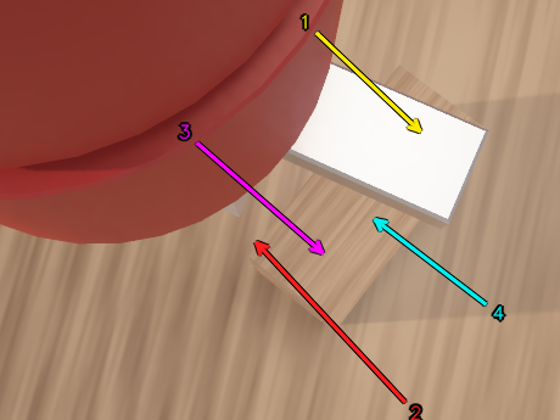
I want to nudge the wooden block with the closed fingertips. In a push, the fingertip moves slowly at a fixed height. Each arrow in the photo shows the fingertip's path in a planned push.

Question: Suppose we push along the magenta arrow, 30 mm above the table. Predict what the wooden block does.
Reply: It slides, and turns counterclockwise by about 35° (seen from above).
